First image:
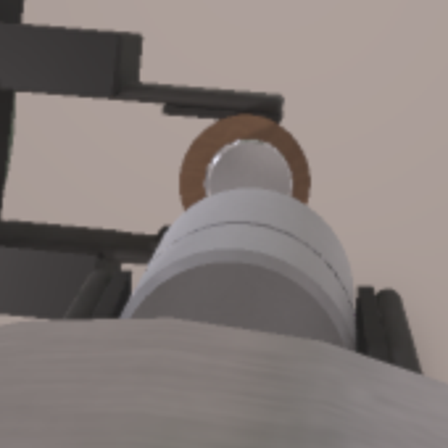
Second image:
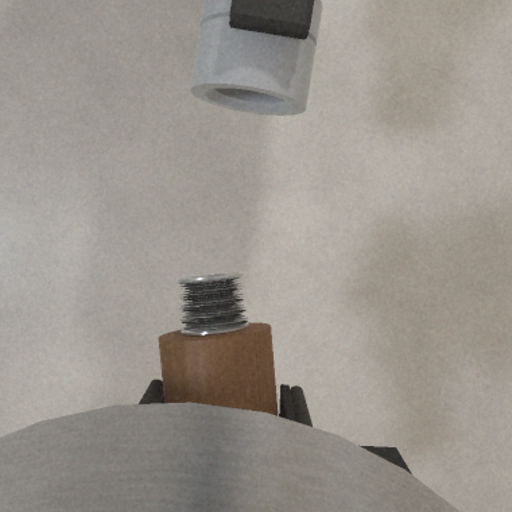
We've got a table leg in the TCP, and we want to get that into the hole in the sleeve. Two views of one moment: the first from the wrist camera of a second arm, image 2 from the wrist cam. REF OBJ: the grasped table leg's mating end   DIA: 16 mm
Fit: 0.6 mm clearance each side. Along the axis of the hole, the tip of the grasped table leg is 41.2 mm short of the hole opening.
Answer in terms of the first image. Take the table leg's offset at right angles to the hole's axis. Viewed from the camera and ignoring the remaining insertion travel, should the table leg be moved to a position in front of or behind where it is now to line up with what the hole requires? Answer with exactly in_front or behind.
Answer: behind
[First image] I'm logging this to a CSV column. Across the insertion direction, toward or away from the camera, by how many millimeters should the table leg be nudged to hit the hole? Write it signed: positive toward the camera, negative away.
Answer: -1.5
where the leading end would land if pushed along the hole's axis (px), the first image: (222, 270)
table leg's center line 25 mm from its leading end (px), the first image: (241, 180)
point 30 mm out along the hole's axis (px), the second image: (228, 227)
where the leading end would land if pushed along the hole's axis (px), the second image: (238, 95)
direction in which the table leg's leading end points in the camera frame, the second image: [-0.10, -0.99, 0.09]
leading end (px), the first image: (250, 184)
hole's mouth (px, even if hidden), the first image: (251, 290)
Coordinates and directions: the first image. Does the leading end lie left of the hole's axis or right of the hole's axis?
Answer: left
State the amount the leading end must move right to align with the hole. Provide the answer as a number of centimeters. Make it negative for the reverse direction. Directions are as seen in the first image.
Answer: +0.44
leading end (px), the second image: (210, 274)
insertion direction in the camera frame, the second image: [0.16, -0.99, -0.05]
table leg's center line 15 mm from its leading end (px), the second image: (216, 340)
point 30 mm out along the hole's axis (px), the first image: (266, 218)
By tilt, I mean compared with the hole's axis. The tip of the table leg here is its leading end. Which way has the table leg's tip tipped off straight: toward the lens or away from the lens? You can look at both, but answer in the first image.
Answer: Toward the lens, by 15.8°.
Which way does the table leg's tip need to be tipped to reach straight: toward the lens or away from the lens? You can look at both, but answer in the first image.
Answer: Away from the lens, by 15.8°.
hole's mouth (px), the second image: (248, 101)
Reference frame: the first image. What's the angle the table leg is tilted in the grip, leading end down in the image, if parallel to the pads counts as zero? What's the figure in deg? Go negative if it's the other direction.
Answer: -8.0
